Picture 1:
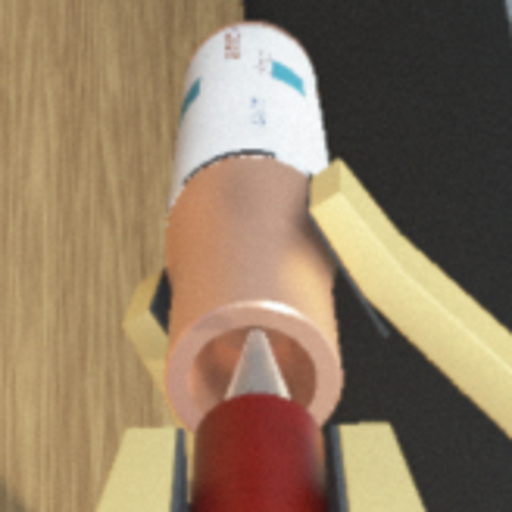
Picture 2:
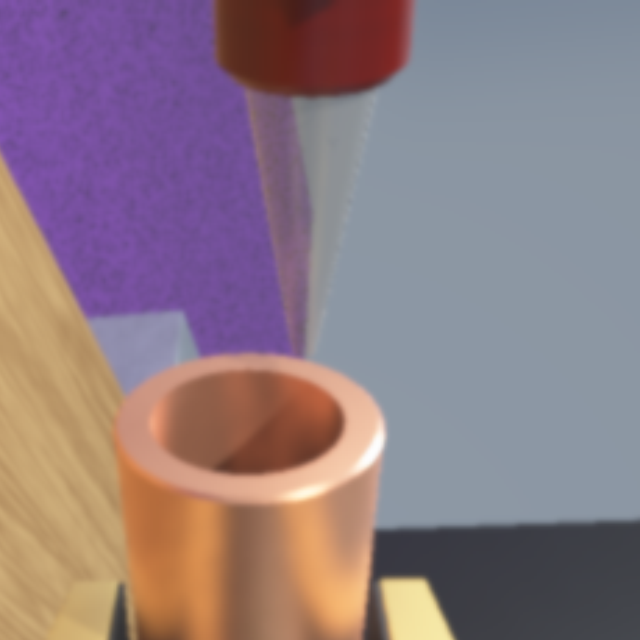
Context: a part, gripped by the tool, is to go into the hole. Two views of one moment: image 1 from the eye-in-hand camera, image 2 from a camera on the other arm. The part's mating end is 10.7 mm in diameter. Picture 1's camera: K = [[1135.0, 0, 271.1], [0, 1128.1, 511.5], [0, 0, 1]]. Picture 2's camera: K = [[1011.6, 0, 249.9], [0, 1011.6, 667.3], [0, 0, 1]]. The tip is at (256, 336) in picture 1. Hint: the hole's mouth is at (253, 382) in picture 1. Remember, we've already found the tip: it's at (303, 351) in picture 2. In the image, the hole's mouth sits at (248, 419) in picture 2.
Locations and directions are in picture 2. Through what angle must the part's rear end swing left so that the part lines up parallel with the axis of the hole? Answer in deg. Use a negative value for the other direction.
-0.6

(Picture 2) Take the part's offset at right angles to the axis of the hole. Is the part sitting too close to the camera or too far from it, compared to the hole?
Too far

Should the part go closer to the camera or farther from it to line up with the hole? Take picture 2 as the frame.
Closer

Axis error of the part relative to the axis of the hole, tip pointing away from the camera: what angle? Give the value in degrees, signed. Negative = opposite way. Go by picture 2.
+1.0

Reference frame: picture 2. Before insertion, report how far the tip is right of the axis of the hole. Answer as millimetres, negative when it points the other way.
+5

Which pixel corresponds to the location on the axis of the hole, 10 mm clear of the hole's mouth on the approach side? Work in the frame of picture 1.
(253, 422)

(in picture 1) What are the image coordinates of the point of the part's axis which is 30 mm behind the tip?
(258, 474)

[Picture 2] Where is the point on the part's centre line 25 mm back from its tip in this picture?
(312, 51)

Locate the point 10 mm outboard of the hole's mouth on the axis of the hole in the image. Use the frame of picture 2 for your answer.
(247, 315)

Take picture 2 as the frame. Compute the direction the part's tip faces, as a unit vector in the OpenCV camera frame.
[0.01, 0.69, 0.73]

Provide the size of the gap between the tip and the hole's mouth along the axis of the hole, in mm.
3 mm

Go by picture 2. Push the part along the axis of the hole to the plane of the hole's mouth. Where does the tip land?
(302, 378)

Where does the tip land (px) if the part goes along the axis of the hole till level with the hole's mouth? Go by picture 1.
(256, 326)

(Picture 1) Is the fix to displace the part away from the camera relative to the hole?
Yes

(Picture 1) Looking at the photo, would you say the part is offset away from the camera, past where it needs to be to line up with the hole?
No
